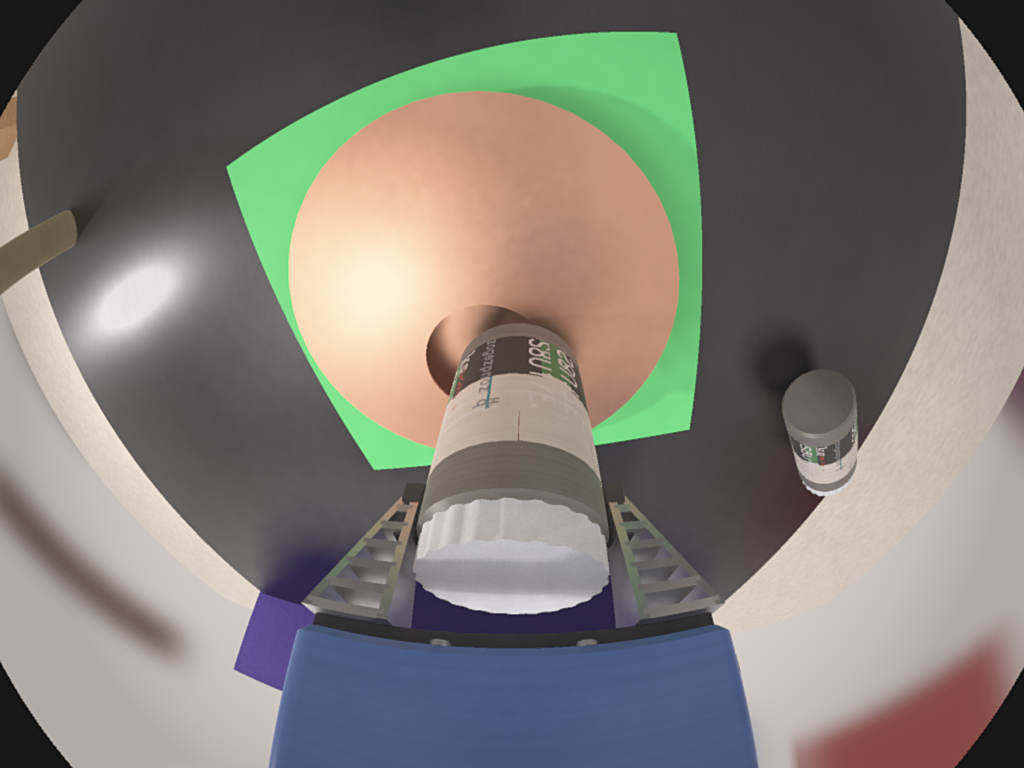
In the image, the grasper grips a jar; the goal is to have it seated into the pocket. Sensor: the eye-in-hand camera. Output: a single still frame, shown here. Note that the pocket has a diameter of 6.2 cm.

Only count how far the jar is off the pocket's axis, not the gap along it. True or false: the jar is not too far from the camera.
False

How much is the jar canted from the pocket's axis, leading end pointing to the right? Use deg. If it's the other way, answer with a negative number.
0

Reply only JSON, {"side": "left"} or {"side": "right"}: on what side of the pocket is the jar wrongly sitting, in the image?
{"side": "right"}

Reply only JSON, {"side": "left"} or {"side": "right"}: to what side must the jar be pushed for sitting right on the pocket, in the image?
{"side": "left"}

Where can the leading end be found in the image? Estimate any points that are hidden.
(518, 375)

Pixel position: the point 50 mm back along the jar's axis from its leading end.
(515, 448)

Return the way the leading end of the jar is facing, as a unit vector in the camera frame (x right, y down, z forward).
[0.03, -0.60, 0.80]

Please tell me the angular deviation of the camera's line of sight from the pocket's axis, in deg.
33 degrees

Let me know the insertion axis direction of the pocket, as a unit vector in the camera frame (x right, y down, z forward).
[0.03, -0.60, 0.80]

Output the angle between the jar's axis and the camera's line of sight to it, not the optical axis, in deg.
35 degrees

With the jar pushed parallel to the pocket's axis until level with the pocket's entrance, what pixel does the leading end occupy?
(518, 373)

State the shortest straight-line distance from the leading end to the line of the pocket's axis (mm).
17.0 mm
